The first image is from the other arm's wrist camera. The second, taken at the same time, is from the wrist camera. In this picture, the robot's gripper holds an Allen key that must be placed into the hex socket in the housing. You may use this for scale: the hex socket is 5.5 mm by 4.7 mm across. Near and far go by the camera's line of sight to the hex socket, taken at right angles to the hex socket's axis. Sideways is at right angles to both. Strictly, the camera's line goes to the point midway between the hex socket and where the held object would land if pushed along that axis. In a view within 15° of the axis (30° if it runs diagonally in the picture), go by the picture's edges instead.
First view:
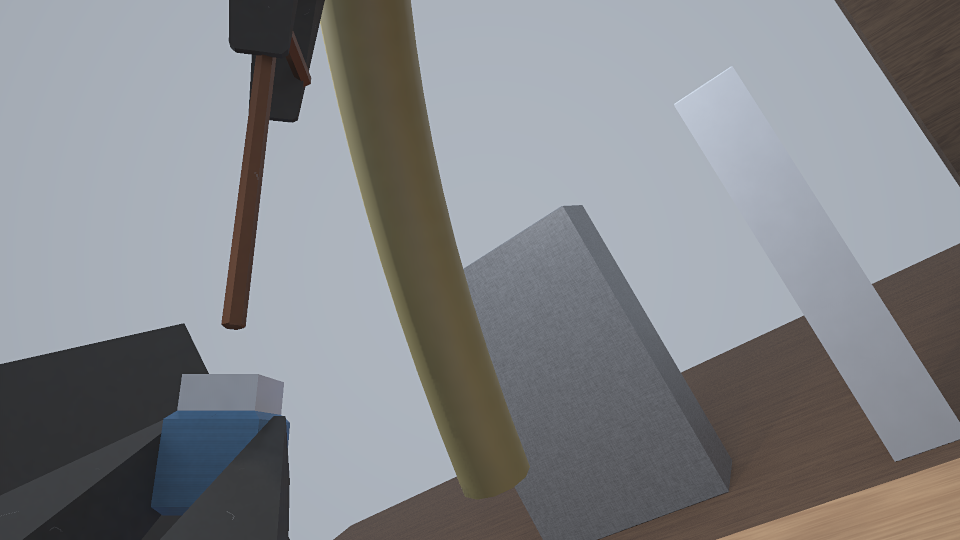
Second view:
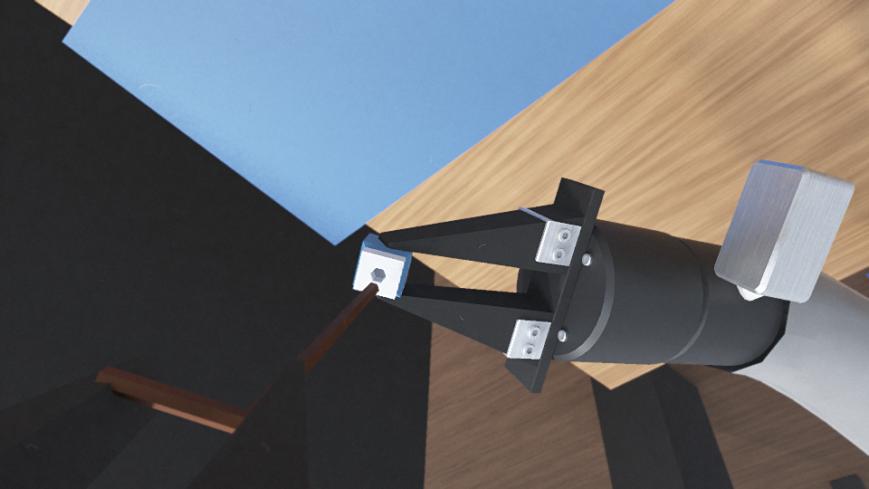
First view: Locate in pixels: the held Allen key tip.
[233, 327]
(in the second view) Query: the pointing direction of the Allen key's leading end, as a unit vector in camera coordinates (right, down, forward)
[0.15, -0.21, 0.96]
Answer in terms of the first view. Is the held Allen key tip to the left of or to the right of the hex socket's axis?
Left
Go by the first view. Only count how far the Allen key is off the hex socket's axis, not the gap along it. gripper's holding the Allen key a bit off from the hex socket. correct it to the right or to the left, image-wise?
to the right
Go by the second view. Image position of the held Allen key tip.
[373, 288]
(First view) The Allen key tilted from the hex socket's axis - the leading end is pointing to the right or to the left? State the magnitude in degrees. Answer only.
0°
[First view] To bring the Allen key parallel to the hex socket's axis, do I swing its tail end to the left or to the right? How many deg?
0°
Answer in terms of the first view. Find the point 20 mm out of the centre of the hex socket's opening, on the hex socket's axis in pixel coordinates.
[247, 278]
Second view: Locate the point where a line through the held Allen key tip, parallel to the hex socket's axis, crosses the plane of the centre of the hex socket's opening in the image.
[377, 280]
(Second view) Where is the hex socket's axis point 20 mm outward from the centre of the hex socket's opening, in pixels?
[368, 292]
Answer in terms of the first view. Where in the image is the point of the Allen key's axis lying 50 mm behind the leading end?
[258, 117]
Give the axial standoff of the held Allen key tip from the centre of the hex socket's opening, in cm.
1.00 cm
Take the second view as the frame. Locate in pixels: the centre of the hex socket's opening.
[378, 275]
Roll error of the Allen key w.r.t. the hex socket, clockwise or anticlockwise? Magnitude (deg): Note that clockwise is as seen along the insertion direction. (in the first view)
Anticlockwise, 1°
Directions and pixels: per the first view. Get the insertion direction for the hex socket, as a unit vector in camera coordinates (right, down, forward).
[0.00, 0.96, -0.28]
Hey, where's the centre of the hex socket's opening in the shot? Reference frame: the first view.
[236, 378]
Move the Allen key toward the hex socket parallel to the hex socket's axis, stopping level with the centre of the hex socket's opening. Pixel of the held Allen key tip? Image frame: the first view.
[227, 378]
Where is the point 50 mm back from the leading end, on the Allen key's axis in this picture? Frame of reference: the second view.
[316, 349]
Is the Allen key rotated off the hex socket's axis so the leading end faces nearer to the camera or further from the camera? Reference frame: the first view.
Nearer
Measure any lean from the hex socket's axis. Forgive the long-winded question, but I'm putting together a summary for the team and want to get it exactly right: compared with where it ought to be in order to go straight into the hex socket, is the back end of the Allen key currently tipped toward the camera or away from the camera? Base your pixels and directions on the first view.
Away
